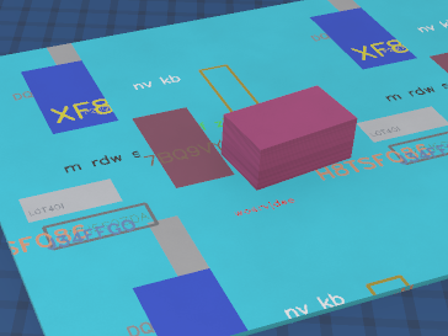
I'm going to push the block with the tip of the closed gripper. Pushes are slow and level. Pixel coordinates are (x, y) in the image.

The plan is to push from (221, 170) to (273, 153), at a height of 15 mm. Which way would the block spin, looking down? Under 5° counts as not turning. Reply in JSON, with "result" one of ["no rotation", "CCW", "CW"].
{"result": "CCW"}
